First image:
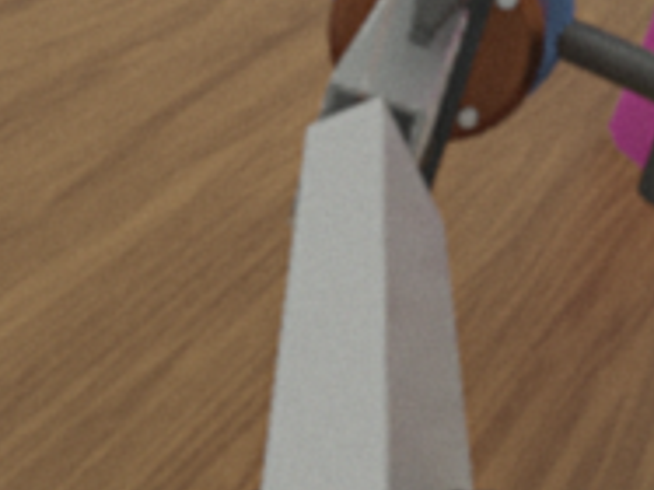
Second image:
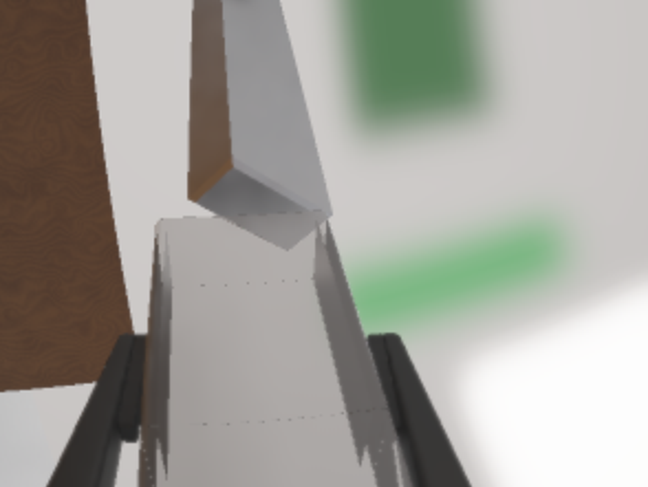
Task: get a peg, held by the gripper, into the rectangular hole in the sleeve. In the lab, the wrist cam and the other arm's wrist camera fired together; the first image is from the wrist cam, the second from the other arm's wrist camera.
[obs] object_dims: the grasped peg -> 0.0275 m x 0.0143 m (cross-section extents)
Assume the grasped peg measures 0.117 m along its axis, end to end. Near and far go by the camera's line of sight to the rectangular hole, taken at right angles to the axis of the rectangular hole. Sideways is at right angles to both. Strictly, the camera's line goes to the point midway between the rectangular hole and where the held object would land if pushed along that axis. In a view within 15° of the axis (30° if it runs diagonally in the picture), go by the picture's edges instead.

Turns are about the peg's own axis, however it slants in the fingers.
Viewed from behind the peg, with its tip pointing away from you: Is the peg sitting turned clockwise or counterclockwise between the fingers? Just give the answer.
counterclockwise
